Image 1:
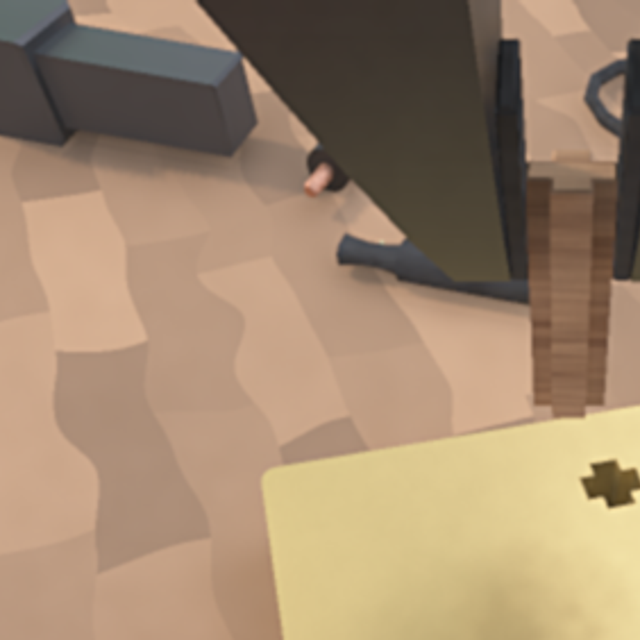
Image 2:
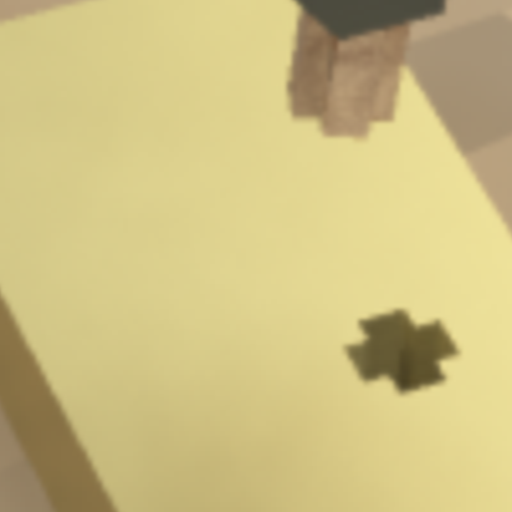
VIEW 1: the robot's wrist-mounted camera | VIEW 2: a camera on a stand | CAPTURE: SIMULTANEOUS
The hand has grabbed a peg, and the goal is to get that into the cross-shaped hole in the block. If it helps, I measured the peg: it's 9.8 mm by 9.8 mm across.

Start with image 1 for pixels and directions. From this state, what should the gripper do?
Tilt the peg's tail end 4.6° right and 4.1° to the near side, pivoting on its leading end. Twist it 18.0° counterclockwise, as seen from its tail end. Shift the peg 8.6 mm right and 7.6 mm to the far side. Then push it straight in.
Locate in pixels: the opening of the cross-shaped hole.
(612, 483)
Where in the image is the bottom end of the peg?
(568, 397)
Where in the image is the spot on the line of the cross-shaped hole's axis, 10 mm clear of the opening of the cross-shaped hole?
(620, 441)
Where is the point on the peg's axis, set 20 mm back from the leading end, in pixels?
(570, 258)
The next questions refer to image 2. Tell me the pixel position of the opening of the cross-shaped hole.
(402, 351)
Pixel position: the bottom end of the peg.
(339, 106)
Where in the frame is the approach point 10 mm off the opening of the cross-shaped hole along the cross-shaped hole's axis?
(408, 280)
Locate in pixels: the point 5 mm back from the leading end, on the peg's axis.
(346, 66)
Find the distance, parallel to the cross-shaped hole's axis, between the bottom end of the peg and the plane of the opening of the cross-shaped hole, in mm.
24.7 mm
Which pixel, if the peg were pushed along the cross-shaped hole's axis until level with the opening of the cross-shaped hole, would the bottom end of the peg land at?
(325, 283)
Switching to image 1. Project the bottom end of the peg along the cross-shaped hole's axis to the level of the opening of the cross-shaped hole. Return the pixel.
(556, 510)
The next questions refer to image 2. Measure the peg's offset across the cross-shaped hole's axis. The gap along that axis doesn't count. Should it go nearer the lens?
Yes
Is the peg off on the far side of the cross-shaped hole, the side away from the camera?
Yes
